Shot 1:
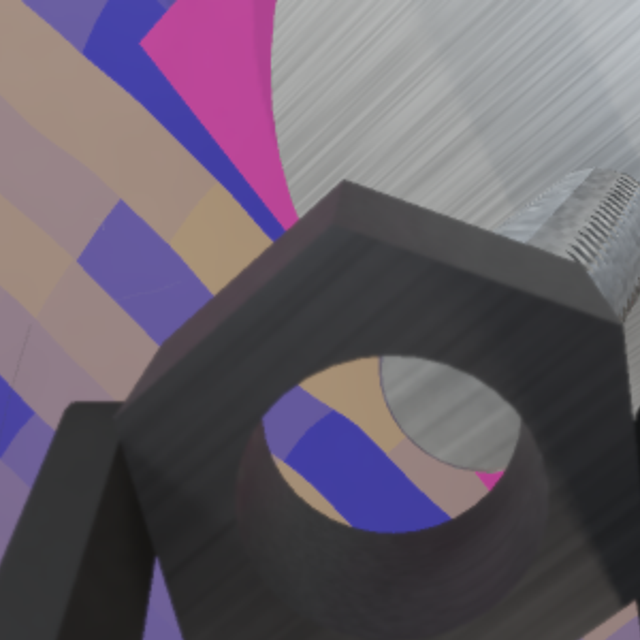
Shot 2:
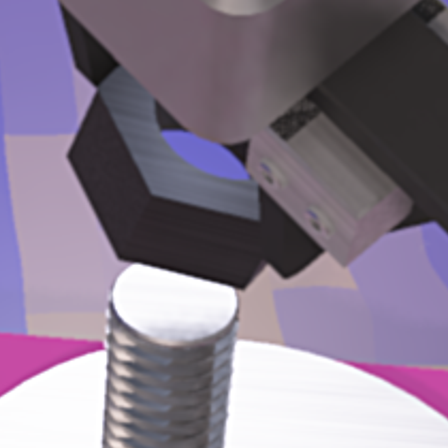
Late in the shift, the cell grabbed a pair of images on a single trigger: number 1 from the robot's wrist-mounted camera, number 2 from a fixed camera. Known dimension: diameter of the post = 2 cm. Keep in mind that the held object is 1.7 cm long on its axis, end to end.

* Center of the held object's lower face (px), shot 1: (392, 416)
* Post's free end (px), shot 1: (472, 379)
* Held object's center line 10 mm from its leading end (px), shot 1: (392, 465)
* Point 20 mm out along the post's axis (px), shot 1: (406, 455)
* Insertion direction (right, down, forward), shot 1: [0.32, -0.40, 0.86]
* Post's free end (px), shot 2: (174, 298)
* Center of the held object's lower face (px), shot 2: (188, 187)
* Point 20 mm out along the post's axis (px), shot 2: (183, 197)
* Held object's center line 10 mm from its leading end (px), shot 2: (209, 148)
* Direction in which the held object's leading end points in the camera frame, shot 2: [-0.17, 0.61, 0.77]
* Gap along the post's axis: 19.2 mm
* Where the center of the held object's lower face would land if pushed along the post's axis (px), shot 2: (179, 284)
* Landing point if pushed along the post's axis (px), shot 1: (458, 349)
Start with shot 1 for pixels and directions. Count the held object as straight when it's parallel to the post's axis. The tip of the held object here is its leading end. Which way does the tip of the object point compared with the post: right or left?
Left
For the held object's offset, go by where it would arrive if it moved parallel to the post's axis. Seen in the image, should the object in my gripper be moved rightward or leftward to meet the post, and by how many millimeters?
Rightward, 1.5 mm
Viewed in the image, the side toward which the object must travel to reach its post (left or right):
Right
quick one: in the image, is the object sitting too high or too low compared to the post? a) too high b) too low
a
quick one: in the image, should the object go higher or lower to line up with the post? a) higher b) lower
b
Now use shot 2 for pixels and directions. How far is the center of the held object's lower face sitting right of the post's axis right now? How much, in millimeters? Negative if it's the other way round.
0.6
